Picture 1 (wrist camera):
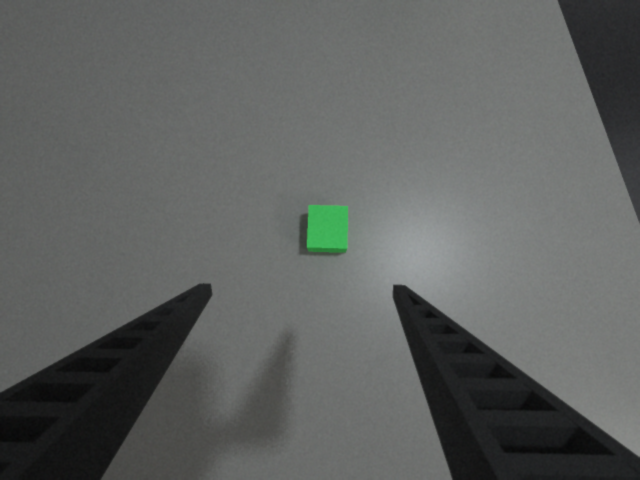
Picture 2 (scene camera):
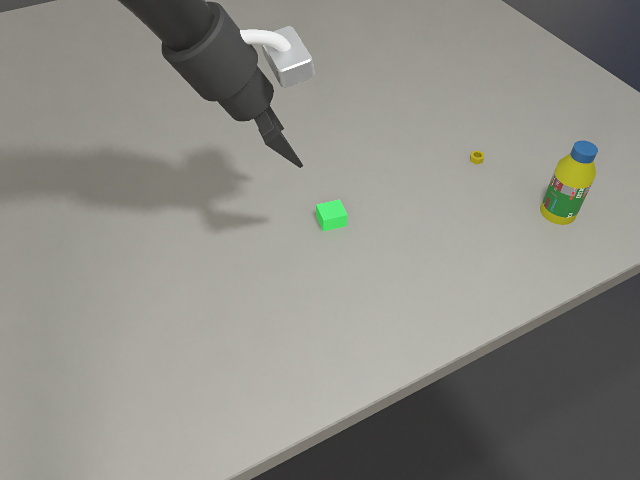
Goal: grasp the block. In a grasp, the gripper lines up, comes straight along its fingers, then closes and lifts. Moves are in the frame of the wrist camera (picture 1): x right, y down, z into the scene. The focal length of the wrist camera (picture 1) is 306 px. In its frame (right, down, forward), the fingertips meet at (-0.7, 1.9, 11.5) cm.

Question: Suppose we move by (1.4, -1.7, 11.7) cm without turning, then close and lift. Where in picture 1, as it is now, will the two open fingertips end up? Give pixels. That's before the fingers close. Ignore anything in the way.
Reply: (284, 242) and (374, 242)

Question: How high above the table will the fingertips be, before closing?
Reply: 2.5 cm

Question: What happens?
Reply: The fingers miss it, and close on air.

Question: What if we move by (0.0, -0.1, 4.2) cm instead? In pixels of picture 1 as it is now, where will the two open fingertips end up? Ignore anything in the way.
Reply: (240, 273) and (373, 274)

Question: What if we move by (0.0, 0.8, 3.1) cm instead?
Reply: (234, 295) and (377, 296)

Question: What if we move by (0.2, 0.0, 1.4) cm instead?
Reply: (226, 283) and (388, 285)

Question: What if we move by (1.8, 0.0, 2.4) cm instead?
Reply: (269, 280) and (419, 281)

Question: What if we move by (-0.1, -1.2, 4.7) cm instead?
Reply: (240, 251) and (368, 252)

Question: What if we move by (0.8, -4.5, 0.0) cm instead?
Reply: (233, 169) and (414, 169)

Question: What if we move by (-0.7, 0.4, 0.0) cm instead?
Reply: (194, 299) and (375, 300)

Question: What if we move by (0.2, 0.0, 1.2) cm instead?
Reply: (227, 285) and (391, 286)
